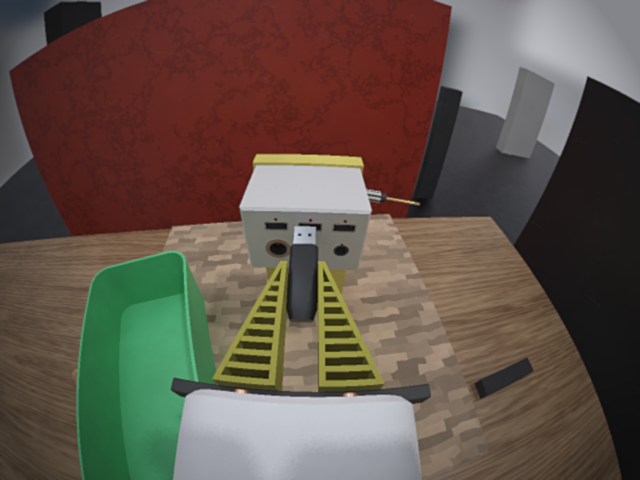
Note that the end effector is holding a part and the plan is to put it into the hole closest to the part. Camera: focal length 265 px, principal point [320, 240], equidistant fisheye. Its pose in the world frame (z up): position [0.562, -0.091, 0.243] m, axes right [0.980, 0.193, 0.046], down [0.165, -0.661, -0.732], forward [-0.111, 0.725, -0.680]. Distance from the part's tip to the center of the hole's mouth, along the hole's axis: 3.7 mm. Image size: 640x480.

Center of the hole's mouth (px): [310, 227]
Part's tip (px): [305, 228]
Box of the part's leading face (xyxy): [294, 226, 316, 231]
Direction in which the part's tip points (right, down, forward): [0.01, -0.84, 0.54]
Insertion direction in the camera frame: [-0.01, -0.68, 0.73]
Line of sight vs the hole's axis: 40°
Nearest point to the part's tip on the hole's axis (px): [310, 231]
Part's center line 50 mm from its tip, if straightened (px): [301, 304]
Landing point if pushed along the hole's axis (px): [305, 224]
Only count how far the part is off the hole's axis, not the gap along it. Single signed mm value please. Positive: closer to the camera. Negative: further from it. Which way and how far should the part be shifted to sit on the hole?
-1.9
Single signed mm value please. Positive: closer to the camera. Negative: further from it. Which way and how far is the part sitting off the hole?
1.9
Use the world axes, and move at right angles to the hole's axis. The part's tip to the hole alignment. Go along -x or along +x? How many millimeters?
+x, 2.7 mm
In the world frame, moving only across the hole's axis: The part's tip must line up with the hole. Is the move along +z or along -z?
-z
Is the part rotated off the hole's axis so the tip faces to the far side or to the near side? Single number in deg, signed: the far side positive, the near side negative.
-14
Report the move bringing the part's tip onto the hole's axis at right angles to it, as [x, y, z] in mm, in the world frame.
[2.7, 0.6, -1.9]
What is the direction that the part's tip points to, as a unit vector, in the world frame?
[-0.19, 0.95, 0.25]
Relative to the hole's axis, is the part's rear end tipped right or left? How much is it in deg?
0°
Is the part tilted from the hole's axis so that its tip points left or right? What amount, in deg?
0°
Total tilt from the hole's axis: 14°
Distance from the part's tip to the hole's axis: 3.4 mm
